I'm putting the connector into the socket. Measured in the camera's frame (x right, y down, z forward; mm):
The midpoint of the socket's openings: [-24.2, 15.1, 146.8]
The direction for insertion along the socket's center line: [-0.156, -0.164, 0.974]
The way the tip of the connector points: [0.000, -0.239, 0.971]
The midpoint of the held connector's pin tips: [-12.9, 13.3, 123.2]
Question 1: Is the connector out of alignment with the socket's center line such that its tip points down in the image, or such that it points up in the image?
Up
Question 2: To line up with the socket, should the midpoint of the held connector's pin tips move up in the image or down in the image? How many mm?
Down, 5.8 mm
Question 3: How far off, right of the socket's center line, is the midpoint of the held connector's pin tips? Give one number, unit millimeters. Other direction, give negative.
7.6
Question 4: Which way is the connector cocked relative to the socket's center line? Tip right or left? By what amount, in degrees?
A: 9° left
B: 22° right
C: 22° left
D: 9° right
D
